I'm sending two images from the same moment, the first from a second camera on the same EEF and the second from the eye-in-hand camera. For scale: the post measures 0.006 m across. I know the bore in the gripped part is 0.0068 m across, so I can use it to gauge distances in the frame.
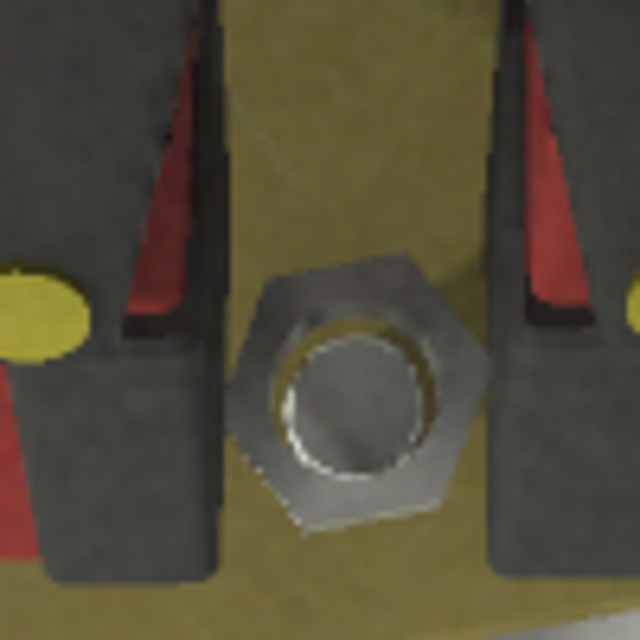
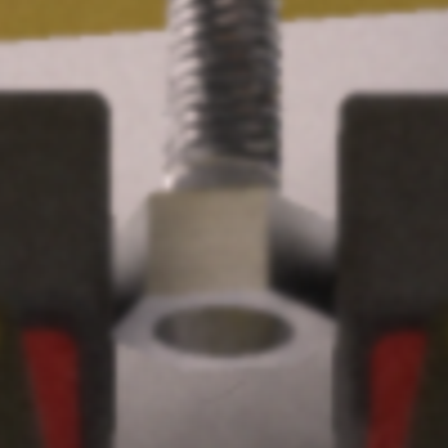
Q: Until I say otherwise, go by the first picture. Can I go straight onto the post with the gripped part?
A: Yes. It's lined up and straight, so push it straight on.
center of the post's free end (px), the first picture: (354, 408)
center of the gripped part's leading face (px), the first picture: (354, 403)
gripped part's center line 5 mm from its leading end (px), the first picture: (354, 391)
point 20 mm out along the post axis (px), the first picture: (354, 353)
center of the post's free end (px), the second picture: (223, 190)
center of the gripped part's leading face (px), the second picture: (223, 226)
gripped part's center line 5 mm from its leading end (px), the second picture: (223, 330)
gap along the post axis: 1.9 mm
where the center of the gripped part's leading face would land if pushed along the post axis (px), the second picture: (223, 189)
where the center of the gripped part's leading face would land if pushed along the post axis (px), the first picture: (354, 407)
